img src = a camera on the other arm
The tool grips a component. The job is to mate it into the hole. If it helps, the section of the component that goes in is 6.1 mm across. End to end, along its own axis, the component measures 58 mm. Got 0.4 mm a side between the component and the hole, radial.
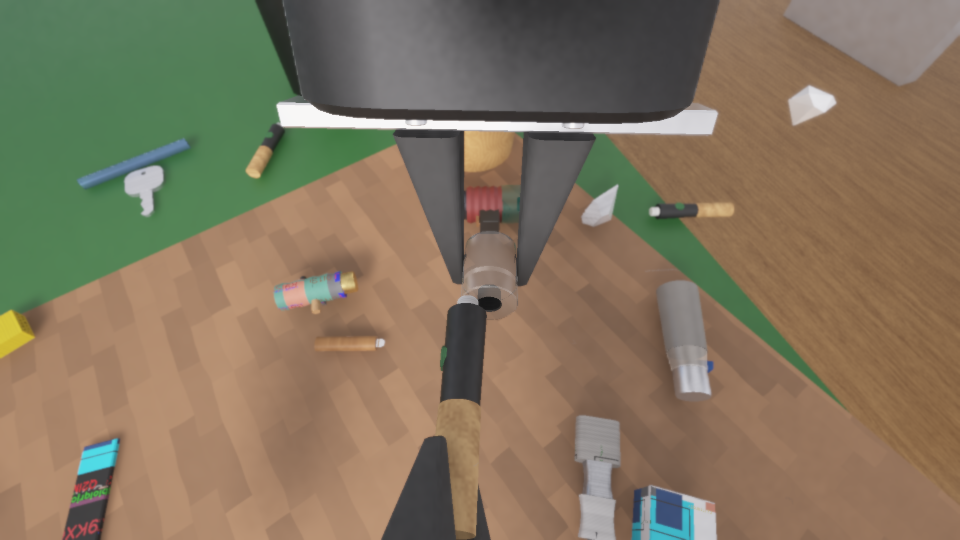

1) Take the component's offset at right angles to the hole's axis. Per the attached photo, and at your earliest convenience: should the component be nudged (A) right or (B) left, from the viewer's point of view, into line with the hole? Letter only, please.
A
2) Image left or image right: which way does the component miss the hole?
Image left
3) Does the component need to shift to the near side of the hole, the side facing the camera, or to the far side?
far
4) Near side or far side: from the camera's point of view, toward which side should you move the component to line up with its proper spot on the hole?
Far side
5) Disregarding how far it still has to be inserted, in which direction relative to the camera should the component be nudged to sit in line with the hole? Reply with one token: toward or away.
away
